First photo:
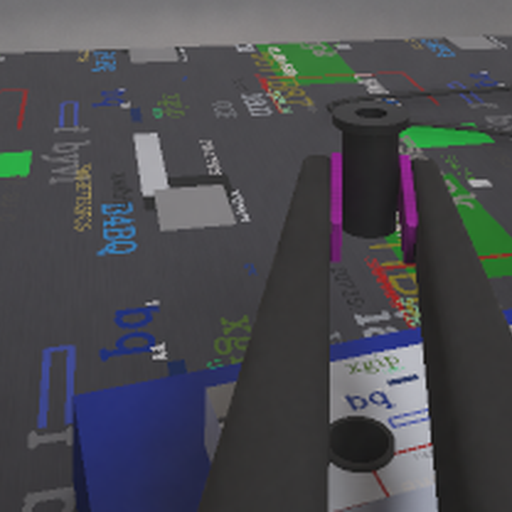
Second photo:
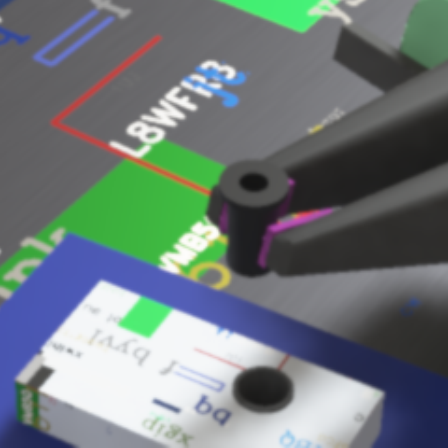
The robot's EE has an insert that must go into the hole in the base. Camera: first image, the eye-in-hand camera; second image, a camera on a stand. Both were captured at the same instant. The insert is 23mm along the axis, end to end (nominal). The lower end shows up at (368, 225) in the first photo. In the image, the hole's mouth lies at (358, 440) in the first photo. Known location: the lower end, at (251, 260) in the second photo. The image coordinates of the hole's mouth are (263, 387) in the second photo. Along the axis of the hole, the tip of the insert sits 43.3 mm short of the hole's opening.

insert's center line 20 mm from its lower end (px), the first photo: (370, 129)
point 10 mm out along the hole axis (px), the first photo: (360, 395)
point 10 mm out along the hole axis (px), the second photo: (264, 357)
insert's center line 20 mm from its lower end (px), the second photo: (253, 193)
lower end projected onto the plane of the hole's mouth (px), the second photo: (245, 397)
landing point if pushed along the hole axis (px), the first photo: (359, 422)

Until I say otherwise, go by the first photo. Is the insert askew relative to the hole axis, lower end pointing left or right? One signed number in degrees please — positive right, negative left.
+1

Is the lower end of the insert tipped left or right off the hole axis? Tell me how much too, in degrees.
right, 1°

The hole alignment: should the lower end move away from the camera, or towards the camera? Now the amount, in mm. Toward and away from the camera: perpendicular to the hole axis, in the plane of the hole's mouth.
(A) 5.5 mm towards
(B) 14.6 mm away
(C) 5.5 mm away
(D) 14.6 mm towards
A

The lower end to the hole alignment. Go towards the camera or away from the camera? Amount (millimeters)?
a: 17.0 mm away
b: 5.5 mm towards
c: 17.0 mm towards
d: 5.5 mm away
b

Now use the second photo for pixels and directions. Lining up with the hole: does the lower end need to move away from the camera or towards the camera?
away

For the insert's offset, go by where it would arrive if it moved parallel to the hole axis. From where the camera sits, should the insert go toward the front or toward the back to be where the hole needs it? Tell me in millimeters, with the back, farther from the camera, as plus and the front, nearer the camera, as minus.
+3.6 mm

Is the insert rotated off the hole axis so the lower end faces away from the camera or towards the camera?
away
